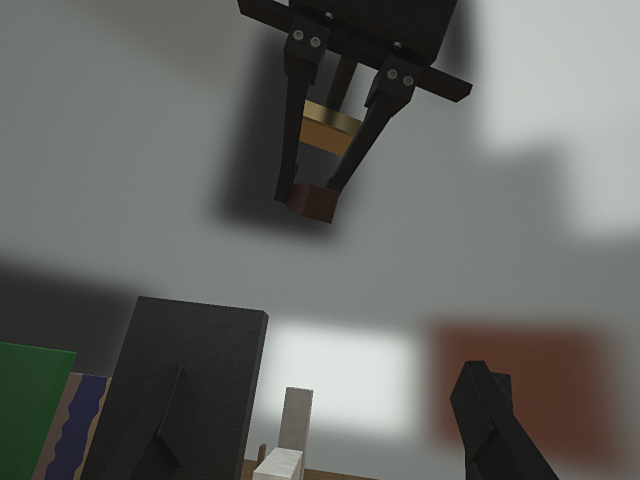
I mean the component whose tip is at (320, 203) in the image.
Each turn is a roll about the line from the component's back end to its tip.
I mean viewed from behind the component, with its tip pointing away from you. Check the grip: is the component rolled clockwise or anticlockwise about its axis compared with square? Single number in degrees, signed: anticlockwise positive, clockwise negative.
-5
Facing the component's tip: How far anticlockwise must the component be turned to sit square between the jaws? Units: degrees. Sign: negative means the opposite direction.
-5
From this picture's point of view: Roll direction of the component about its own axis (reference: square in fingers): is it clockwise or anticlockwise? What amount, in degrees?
5 deg anticlockwise
